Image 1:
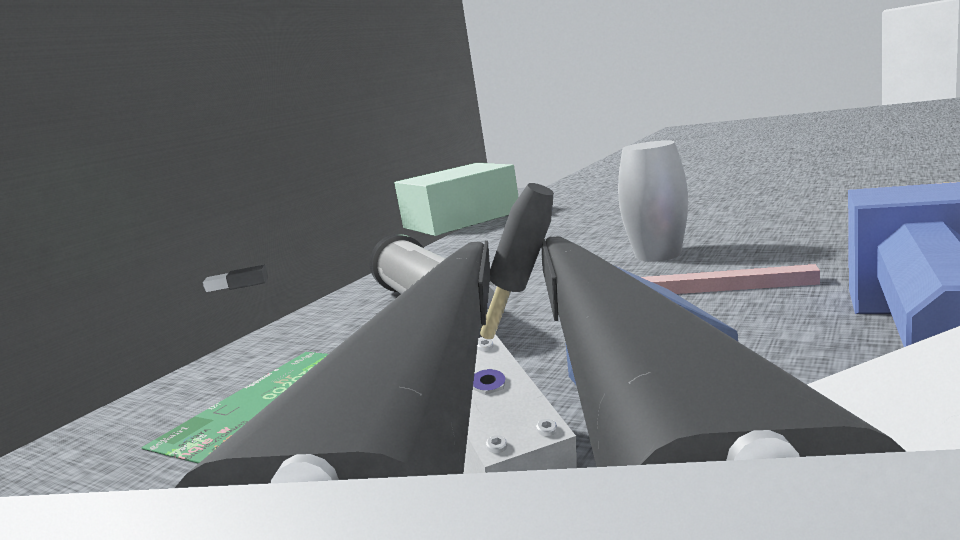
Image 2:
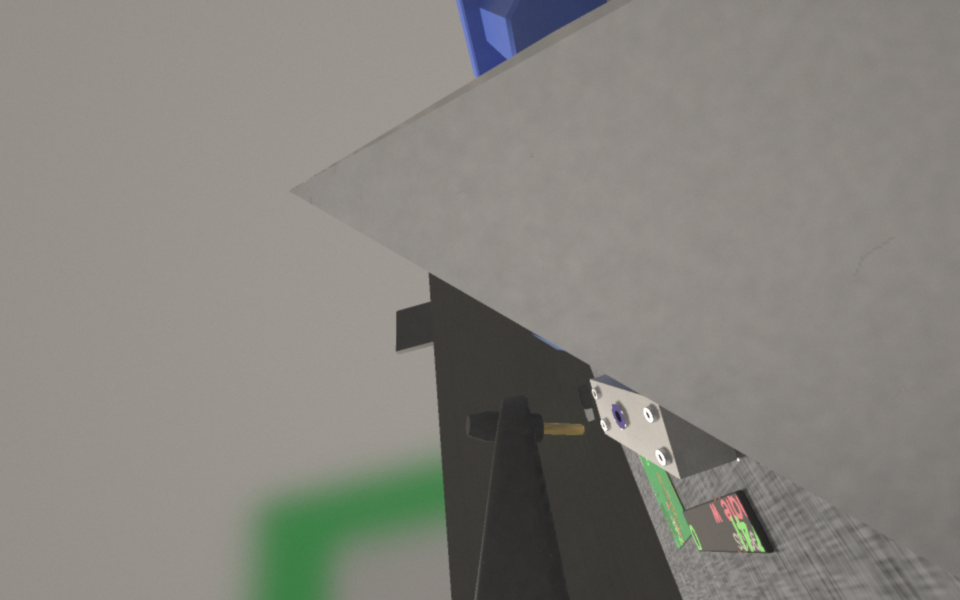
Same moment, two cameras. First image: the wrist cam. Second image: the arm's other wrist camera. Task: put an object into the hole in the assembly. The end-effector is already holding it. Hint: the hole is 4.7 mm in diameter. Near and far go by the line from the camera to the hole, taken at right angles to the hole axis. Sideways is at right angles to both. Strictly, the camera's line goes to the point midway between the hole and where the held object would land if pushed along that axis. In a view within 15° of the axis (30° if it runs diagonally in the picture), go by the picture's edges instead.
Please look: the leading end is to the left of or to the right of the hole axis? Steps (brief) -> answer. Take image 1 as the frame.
Leading end at (486, 336), hole at (487, 379)
Gap along the axis ≈ 16.0 mm
Pushed straight in, it lands at (491, 383)
Its miss has a component of 2.7 px to the right
Scale that way ≈ 3.49 px/mm
Offset = 2.7 / 3.49 = 0.8 mm
=> Right
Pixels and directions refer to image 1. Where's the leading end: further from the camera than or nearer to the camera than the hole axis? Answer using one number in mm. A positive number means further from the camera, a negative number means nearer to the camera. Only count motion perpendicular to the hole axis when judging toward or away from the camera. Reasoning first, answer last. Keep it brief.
Image 1: leading end at (486, 336), hole at (487, 379)
Image 2: leading end at (582, 429), hole at (618, 416)
Let g be the gap along the axis, d the offset away from image 1's camera, and s the offset to the right in image 1
s ≈ 0.8 mm
In image 1 it looks 11.6 mm out along the axis: 0.81 g + 0.59 d = 11.6
In image 2 it looks 0.7 mm across the axis (down is positive): -0.61 d - 0.79 s = 0.7
Solving: g = 15.9 mm, d = -2.2 mm
=> -2.2
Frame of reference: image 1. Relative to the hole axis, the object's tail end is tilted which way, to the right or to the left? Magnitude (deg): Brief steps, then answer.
Leading end at (486, 336)
30 mm back along its center line: (521, 241)
If it were straight, that would be at (477, 237)
The difference has a component of 43.6 px to the right
At about 3.93 px/mm, that's 43.6 / 3.93 = 11.1 mm
Its tail end leans asin(11.1 / 30) = 22° that way, so its leading end points to the left
=> Right, 22°
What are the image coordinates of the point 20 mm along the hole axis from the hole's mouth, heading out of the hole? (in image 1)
(482, 320)
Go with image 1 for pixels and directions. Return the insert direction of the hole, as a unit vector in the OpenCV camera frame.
[0.08, 0.89, 0.46]
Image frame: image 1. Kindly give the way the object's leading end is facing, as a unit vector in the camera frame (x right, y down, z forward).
[-0.29, 0.85, 0.43]
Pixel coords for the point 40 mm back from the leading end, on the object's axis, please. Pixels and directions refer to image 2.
(480, 425)
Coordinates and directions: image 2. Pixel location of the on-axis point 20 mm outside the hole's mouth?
(570, 431)
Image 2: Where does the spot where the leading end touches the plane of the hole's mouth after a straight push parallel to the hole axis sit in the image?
(621, 417)
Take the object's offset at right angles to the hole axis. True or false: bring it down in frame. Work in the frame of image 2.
False
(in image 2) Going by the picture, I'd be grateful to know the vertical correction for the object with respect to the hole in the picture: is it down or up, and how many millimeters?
Up, 0.7 mm
